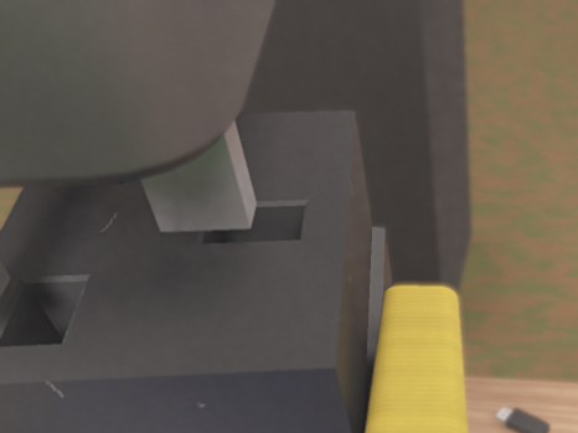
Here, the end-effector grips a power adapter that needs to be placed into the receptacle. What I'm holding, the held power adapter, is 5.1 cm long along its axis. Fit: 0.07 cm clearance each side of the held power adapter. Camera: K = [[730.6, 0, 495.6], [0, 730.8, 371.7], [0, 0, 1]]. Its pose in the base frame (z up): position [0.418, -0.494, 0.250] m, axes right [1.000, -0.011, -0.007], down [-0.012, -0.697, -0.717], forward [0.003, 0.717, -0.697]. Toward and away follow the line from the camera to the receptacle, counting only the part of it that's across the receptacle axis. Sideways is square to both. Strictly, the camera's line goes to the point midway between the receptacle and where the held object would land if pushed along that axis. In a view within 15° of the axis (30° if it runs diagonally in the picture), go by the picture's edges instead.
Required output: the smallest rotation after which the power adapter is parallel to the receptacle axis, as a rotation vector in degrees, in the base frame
[4, 0, 0]

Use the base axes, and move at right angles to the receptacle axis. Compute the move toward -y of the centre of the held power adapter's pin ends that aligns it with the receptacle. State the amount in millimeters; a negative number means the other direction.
-3.0

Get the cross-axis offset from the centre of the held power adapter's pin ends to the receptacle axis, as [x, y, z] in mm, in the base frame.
[2.8, 3.0, 0.3]

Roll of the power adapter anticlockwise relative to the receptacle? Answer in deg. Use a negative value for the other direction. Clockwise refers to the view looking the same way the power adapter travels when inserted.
0

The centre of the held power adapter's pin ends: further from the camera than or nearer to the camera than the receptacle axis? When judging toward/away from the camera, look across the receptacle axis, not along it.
Nearer

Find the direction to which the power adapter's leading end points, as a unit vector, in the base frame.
[-0.02, 0.05, -1.00]

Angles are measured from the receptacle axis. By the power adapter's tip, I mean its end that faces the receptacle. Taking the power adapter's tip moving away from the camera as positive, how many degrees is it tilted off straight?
-4°

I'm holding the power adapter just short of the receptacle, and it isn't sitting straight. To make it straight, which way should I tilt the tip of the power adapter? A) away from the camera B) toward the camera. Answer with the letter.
A
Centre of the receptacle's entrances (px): (176, 223)
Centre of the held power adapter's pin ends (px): (128, 224)
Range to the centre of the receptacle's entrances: 8.0 cm
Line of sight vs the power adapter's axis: 58°
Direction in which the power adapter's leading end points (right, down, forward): [-0.02, 0.68, 0.73]
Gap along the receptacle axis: 2.4 mm
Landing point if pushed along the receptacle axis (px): (138, 244)
